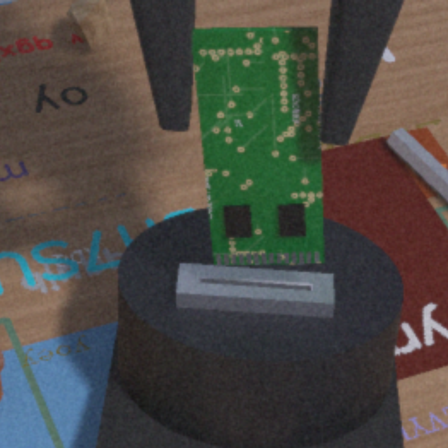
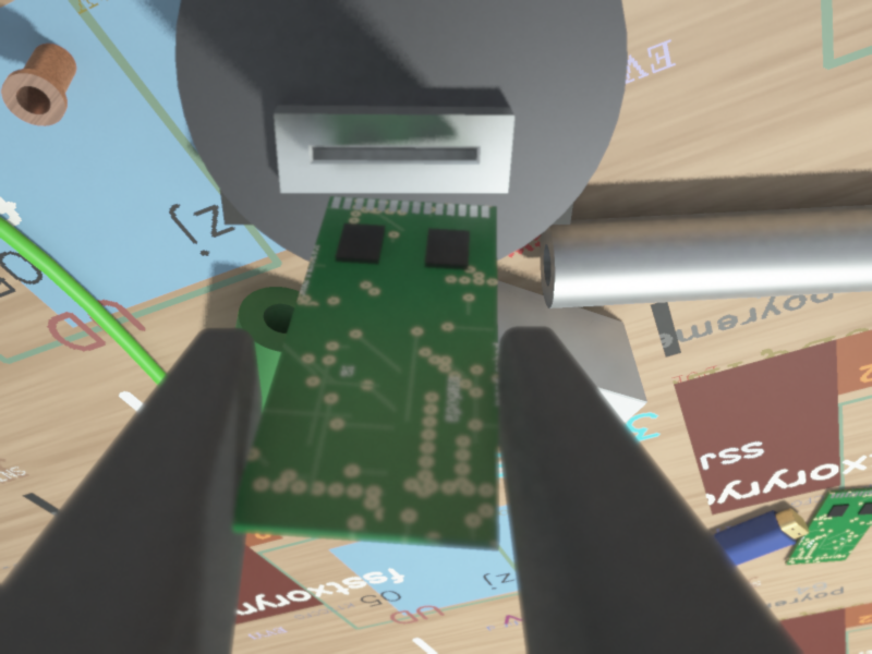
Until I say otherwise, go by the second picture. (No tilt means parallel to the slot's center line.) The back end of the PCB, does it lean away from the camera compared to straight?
Yes
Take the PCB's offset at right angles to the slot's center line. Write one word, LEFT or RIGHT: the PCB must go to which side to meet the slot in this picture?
LEFT
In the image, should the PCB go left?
Yes
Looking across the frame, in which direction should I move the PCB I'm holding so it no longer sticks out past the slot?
To the left.
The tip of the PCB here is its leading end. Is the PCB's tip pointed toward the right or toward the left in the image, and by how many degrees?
Toward the right, 7°
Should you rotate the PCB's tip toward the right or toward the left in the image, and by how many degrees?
Toward the left, 7°
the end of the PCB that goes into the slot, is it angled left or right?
right
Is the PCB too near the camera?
No
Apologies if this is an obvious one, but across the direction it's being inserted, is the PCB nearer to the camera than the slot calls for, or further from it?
further
